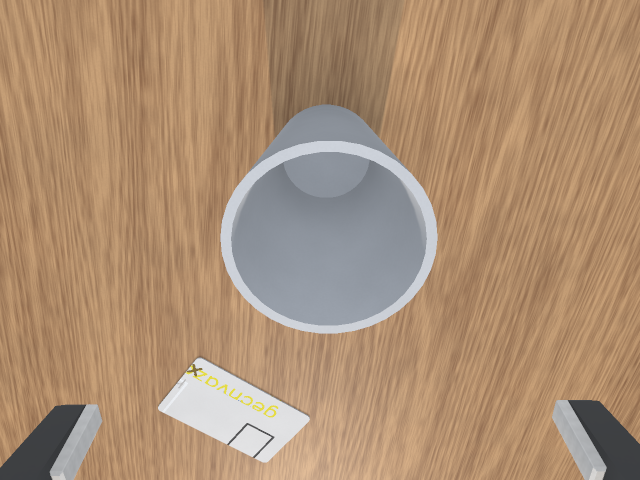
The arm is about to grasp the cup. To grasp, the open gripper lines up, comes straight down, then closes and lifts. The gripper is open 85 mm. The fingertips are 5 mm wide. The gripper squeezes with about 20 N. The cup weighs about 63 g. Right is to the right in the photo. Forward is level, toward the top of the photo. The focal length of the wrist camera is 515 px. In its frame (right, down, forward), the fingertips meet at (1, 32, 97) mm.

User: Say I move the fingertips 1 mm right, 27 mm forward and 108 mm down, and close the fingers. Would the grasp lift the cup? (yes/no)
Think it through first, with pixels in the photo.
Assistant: Open fingertips: (206, 125) and (448, 122)
Their height above the table: 69 mm
Way in: clear.
The fingers overlap it by 29 mm from their tips.
They meet a corner or a slope.
That's too steep for friction to hold.
Answer: no
